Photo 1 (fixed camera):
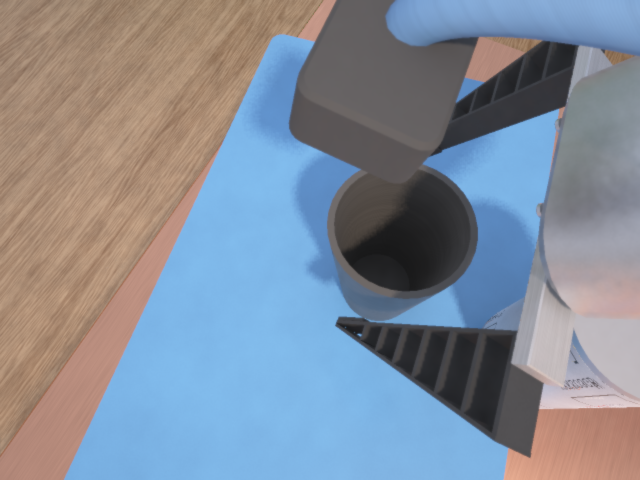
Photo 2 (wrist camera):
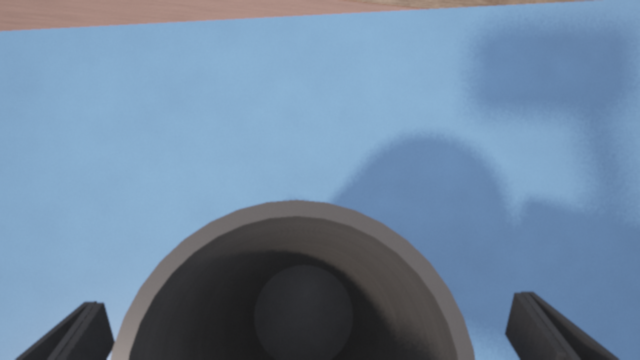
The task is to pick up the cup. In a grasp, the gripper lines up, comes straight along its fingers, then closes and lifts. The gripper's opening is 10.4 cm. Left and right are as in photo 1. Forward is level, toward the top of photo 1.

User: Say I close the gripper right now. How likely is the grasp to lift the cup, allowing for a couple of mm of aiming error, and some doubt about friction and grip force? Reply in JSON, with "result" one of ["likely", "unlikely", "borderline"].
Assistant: {"result": "likely"}
